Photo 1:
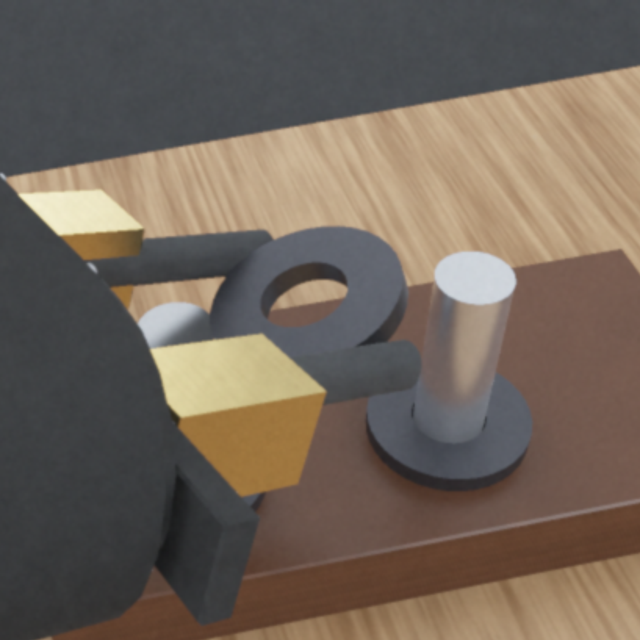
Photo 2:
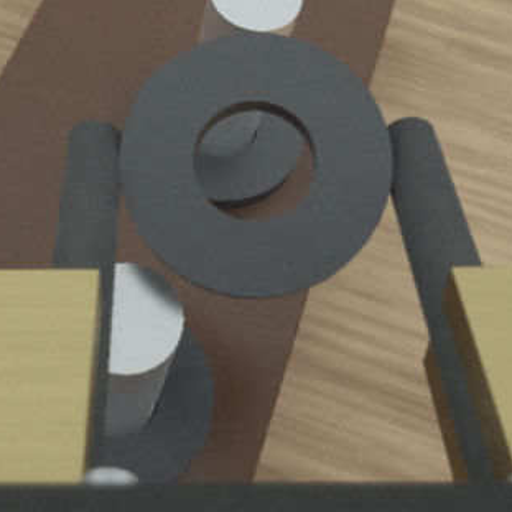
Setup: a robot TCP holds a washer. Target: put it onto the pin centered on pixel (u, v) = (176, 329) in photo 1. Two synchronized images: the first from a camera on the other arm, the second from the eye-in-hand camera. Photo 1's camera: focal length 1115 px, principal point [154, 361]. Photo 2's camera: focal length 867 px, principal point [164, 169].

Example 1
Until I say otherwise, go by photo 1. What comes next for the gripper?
Tilt the washer's tail end 18° right, pivoting on its bottom. Shift the washer 27.8 mm left and 3.9 mm away from the camera. Then slide it straight on.
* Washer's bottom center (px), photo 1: [310, 311]
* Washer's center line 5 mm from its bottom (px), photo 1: [303, 294]
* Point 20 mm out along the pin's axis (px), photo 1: [170, 258]
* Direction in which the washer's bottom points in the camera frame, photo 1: [0.37, 0.66, 0.66]
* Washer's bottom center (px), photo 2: [253, 168]
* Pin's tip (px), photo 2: [125, 316]
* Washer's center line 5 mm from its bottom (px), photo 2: [254, 160]
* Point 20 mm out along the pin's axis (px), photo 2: [134, 266]
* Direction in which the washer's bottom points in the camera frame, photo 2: [0.08, 0.23, 0.97]
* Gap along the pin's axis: 8.5 mm
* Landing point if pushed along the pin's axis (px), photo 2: [243, 193]
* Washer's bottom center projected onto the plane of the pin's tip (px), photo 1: [309, 341]
